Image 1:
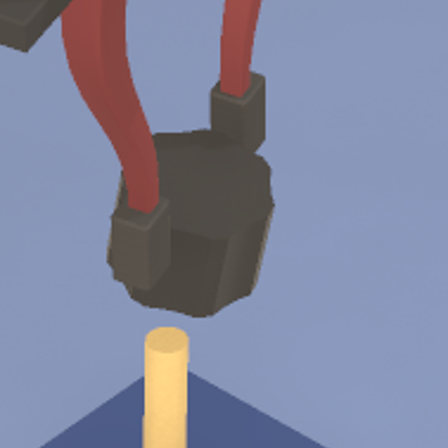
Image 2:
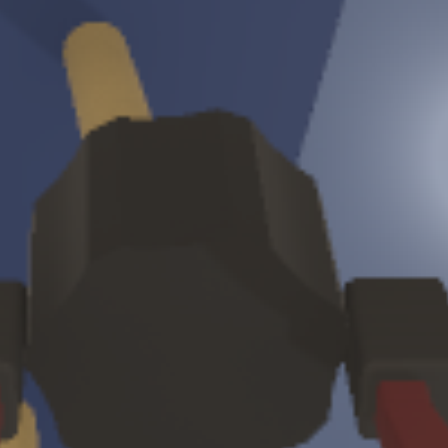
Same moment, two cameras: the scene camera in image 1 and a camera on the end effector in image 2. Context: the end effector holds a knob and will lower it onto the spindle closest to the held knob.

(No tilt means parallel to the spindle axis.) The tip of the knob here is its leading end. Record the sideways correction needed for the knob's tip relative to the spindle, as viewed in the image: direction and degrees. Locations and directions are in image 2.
Left, 7°
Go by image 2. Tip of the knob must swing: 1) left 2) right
1
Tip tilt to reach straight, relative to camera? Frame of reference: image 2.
9° away from the camera.
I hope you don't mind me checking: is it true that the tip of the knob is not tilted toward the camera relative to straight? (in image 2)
No
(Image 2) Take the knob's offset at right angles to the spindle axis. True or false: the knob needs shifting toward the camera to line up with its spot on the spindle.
True
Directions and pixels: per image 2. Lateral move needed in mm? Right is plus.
-2.8 mm
